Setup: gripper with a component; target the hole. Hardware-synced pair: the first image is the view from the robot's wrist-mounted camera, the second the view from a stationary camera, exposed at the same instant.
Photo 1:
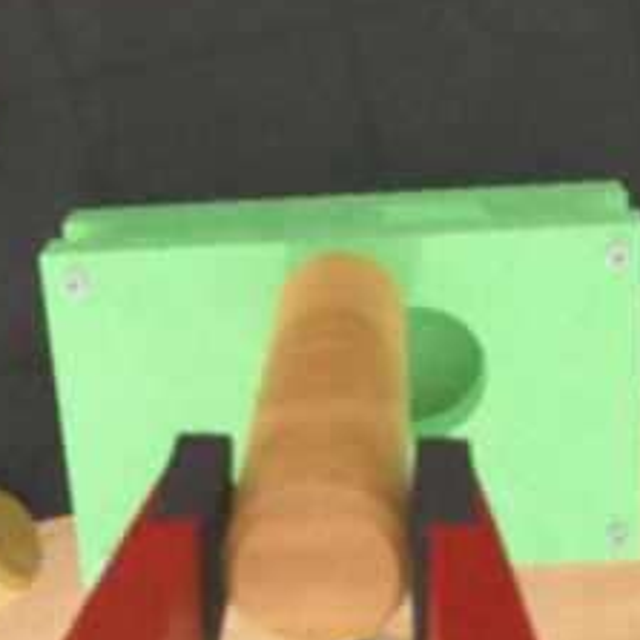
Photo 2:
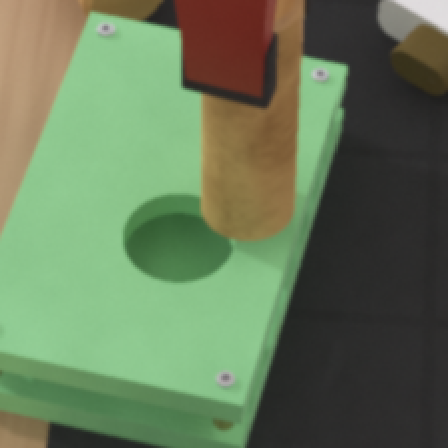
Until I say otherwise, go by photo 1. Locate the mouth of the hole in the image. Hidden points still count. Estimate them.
(413, 375)

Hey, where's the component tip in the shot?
(341, 309)

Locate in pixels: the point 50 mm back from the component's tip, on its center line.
(326, 466)

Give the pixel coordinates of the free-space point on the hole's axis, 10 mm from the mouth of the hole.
(416, 401)

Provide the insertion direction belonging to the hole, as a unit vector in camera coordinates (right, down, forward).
[-0.01, -0.26, 0.97]

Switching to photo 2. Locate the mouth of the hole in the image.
(178, 237)

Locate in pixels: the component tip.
(247, 209)

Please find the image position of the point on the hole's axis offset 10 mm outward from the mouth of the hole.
(179, 211)

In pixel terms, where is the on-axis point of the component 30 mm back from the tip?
(249, 125)

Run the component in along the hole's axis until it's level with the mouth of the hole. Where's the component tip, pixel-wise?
(247, 210)

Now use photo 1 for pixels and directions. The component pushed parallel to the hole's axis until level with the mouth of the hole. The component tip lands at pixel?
(341, 307)

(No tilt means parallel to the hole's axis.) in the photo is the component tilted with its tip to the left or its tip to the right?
right

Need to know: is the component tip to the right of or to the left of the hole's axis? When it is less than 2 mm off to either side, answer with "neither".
left

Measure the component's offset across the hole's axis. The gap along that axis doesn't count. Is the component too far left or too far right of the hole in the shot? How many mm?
Left, 12.3 mm

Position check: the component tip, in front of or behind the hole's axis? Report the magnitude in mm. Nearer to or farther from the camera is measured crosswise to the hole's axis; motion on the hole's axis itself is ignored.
in front, 13.7 mm

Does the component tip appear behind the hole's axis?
no

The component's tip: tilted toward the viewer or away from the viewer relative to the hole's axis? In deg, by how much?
toward, 1 deg
